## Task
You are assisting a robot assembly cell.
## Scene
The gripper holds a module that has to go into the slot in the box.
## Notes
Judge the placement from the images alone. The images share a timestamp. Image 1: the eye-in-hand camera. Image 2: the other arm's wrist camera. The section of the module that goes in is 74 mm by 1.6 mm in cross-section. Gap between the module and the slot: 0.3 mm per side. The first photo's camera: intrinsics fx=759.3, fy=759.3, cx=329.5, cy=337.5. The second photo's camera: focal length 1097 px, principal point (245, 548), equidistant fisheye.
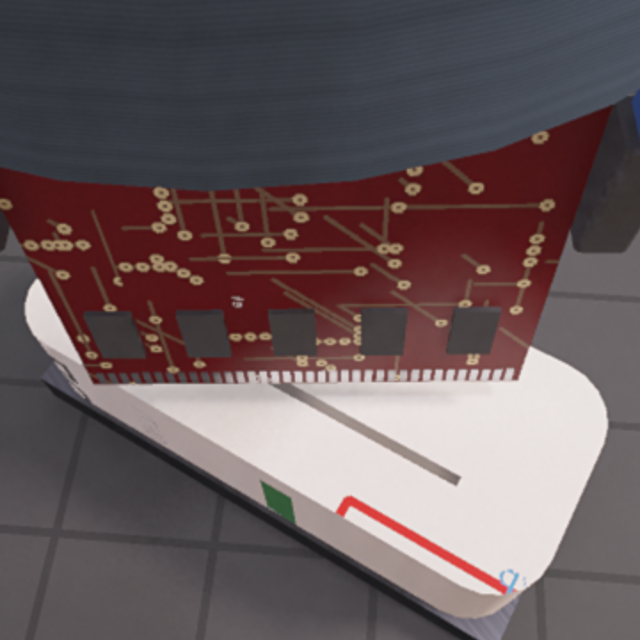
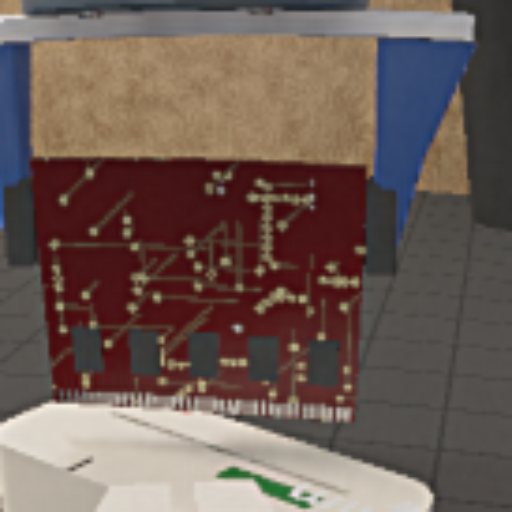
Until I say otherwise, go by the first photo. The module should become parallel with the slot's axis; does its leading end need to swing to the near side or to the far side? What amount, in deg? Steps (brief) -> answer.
If it were straight, the module would be seen about 25° from end-on
It's seen about 32° from end-on
Its rear end leans 32 - 25 = 7° to the far side, so its leading end points to the near side
=> far side, 7°
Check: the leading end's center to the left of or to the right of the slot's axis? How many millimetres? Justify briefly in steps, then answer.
Leading end at (305, 379), slot at (279, 383)
Gap along the axis ≈ 8.7 mm
Pushed straight in, it lands at (306, 399)
Its miss has a component of 25.2 px right
Scale that way ≈ 5.38 px/mm
Offset = 25.2 / 5.38 = 4.7 mm
=> right, 4.7 mm
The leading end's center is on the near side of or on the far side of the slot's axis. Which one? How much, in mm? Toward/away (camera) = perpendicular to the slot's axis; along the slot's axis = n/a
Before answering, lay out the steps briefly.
The first photo: leading end at (305, 379), slot at (279, 383)
The second photo: leading end at (202, 410), slot at (221, 450)
Let g be the gap along the axis, d the offset away from the first photo's camera, and s the offset to the right in the first photo
s ≈ 4.7 mm
In the first photo it looks 0.0 mm out along the axis: 0.42 g + 0.91 d - 0.04 s = 0.0
In the second photo it looks 9.6 mm out along the axis: 0.91 g - 0.42 d + 0.02 s = 9.6
Solving: g = 8.7 mm, d = -3.8 mm
=> near side, 3.8 mm
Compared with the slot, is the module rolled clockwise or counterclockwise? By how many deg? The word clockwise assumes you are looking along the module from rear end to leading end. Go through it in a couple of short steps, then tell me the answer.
Across its leading end, its midline runs from (103, 381) to (508, 377)
Matched to the slot, that would run from (145, 300) to (492, 473)
So it's rolled about 31° counterclockwise
=> counterclockwise, 31°
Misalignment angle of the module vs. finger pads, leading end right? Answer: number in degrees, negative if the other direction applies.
1
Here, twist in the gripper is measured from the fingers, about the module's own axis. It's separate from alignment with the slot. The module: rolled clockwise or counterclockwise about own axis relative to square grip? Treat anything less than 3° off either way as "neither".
neither
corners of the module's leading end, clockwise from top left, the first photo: (104, 377), (508, 373), (509, 381), (102, 385)
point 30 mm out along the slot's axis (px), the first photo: (266, 301)
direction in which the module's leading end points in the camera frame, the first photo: [0.02, 0.58, 0.82]
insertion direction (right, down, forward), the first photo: [0.01, 0.47, 0.88]
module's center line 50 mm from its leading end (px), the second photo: (196, 215)
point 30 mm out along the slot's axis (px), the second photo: (219, 332)
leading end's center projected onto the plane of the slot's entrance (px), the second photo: (202, 443)
